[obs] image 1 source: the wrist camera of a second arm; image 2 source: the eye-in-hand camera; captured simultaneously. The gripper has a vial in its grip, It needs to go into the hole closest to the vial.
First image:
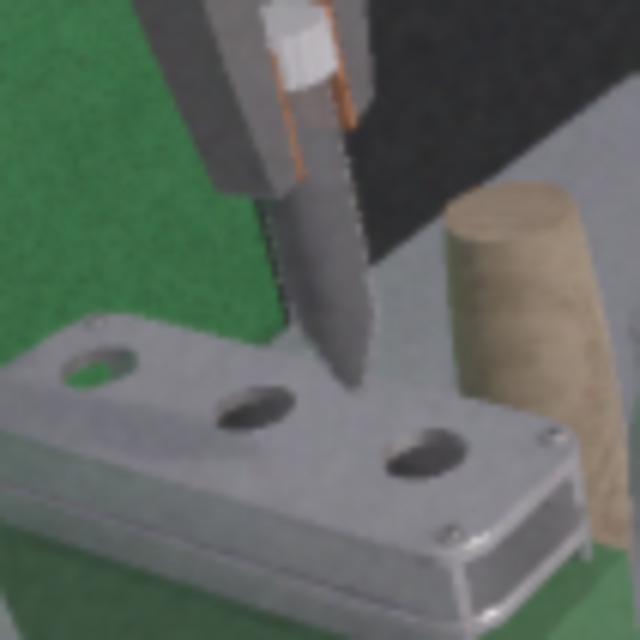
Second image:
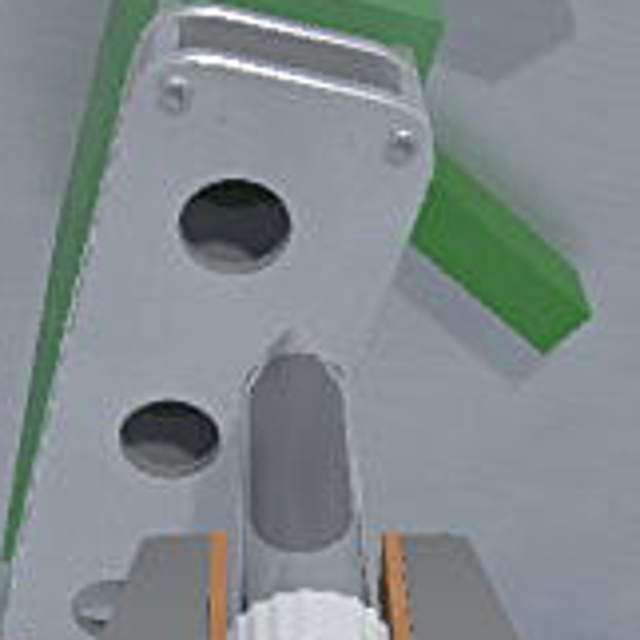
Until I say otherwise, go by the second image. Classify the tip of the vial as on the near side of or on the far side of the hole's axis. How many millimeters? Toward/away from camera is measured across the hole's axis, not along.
6.2 mm to the far side
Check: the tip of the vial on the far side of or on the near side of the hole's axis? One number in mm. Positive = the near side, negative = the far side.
-6.2
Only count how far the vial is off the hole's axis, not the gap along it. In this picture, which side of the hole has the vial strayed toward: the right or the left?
It has strayed toward the right.
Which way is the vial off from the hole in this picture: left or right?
right
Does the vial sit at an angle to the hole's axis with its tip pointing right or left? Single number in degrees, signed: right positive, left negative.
0
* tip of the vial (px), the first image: [354, 390]
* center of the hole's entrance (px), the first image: [424, 453]
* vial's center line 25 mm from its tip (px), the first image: [320, 247]
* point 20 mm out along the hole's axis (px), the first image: [402, 349]
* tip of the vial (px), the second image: [292, 337]
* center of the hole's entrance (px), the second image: [234, 228]
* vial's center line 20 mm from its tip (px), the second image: [297, 440]
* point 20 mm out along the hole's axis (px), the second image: [234, 315]
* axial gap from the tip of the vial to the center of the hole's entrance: 16.4 mm
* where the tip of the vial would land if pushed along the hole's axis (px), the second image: [288, 265]
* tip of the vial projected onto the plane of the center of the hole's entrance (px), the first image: [374, 475]
